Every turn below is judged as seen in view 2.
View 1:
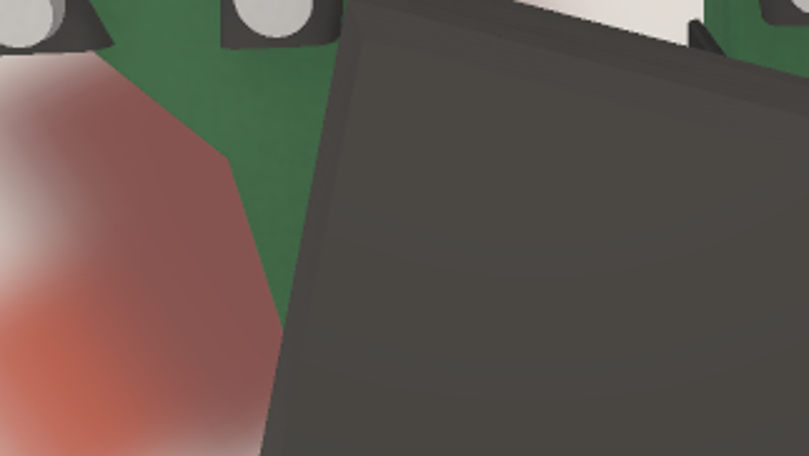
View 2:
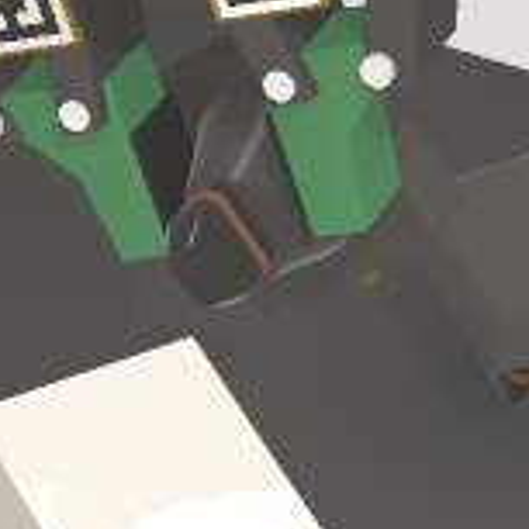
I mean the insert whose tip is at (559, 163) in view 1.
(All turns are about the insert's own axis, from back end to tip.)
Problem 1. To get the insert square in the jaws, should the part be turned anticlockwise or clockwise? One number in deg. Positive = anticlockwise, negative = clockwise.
-17
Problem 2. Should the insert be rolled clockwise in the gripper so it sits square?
yes
